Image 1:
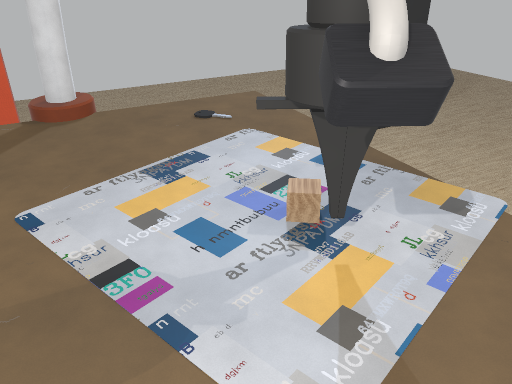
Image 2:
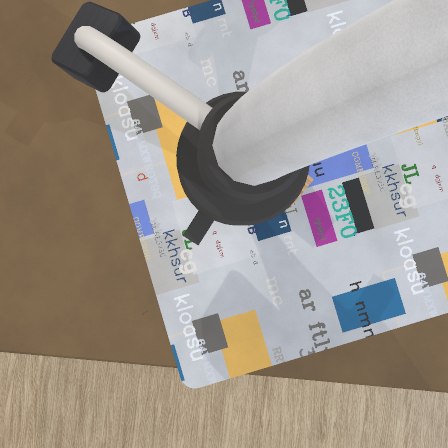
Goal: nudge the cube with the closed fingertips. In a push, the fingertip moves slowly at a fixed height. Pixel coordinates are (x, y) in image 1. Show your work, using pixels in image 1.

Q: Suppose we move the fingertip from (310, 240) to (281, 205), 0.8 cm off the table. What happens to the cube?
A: Center of mass: (303, 200)
Looking along the push, its line passes 1.7 cm left of the center of mass.
Pushing on the left turns it clockwise.
Answer: It slides, and turns clockwise by about 45° (seen from above).
